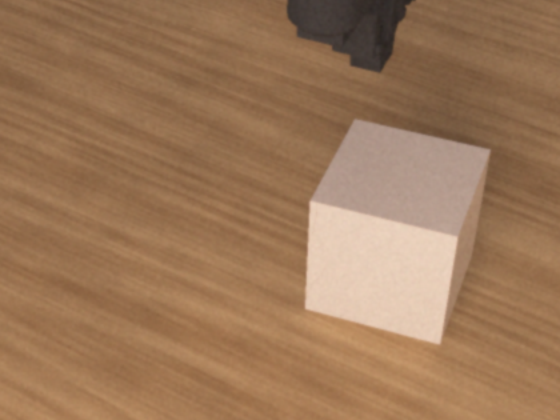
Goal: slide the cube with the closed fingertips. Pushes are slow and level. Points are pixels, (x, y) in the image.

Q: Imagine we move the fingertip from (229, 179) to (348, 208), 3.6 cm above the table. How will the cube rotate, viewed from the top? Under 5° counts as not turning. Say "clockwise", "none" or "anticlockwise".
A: none
